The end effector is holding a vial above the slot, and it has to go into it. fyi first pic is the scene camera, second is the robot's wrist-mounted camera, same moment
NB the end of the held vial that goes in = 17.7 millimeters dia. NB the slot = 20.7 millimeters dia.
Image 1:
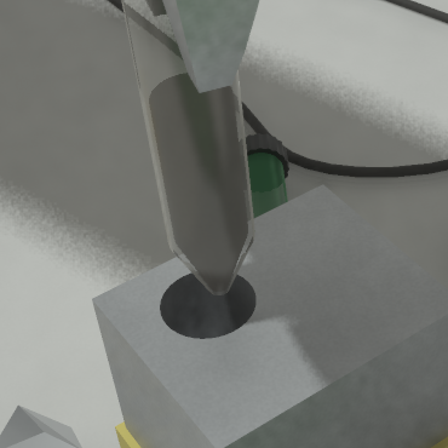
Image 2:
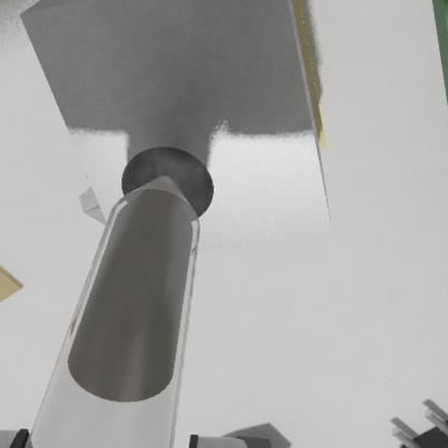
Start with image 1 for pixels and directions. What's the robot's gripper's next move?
Move the vial 2.8 mm left. Then push it straight in.
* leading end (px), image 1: (219, 288)
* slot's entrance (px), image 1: (208, 302)
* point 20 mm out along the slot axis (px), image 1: (197, 234)
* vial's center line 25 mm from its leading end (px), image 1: (206, 201)
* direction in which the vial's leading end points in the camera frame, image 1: [0.02, 0.69, 0.73]
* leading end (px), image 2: (164, 184)
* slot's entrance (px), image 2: (167, 187)
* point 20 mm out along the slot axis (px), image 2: (151, 240)
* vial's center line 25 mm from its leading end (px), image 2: (147, 257)
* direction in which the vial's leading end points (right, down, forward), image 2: [-0.01, -0.51, 0.86]
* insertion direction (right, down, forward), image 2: [0.02, -0.50, 0.87]
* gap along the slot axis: 3.4 mm
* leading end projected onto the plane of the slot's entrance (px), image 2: (167, 176)
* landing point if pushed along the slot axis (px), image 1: (221, 299)
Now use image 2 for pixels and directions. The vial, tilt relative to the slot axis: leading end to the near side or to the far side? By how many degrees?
0 degrees
